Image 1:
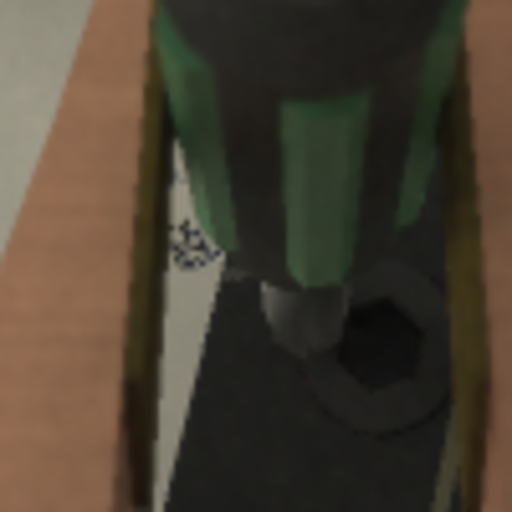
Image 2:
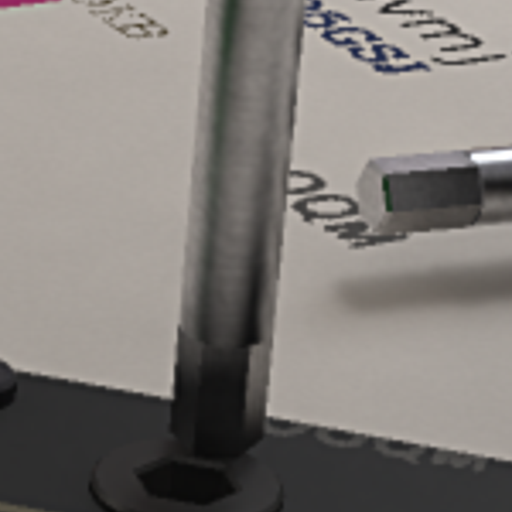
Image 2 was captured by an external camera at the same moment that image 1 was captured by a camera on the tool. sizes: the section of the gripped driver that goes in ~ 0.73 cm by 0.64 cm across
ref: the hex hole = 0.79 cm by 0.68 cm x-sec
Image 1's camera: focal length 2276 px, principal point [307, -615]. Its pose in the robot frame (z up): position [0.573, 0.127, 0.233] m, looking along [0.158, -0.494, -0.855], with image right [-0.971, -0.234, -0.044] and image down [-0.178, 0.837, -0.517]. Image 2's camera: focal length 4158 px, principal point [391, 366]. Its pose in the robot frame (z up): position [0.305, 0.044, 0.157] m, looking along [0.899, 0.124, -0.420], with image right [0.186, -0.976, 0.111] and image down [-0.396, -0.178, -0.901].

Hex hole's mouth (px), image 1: [380, 343]
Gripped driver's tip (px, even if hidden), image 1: [306, 317]
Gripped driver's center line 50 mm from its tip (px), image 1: [306, 209]
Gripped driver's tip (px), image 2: [215, 440]
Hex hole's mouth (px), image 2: [187, 479]
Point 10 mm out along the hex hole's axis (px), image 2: [199, 361]
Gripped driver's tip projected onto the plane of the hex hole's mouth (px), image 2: [215, 443]
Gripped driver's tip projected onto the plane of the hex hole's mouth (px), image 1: [306, 318]

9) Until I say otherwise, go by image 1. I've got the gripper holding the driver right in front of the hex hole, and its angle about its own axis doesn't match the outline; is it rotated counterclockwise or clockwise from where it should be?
It's rotated 14° counterclockwise from where it should be.

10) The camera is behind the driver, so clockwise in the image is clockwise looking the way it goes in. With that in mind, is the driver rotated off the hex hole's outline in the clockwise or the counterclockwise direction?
It's rotated off in the counterclockwise direction.

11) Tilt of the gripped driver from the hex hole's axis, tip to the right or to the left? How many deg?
Left, 3°

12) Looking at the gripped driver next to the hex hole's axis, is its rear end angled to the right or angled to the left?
Right

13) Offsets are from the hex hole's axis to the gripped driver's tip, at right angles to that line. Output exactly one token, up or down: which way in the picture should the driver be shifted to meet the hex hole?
down

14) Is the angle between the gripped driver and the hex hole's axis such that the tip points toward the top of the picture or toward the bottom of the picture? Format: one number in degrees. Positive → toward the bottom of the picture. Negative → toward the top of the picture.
-1
